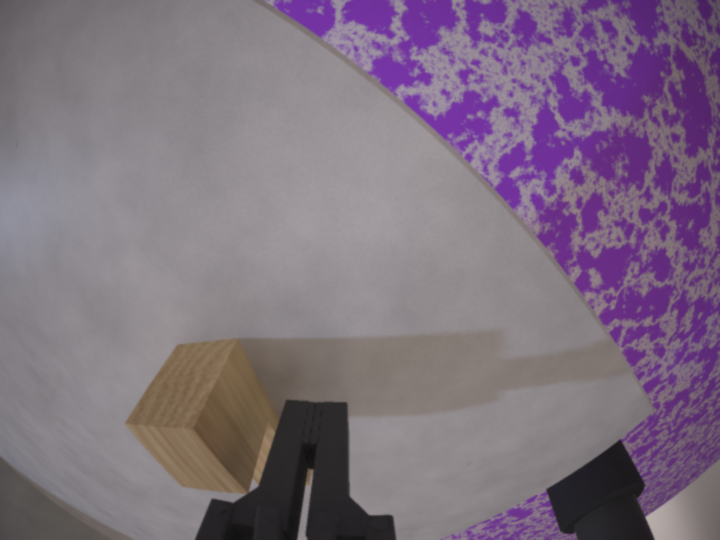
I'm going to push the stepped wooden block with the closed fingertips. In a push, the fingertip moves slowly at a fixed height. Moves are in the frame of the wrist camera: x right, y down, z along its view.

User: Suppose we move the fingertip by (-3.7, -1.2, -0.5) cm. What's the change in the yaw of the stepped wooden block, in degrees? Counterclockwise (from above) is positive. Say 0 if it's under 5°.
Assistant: 24

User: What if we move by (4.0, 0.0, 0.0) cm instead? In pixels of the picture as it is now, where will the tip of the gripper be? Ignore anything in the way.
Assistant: (420, 415)

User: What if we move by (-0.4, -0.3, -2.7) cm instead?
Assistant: (295, 442)
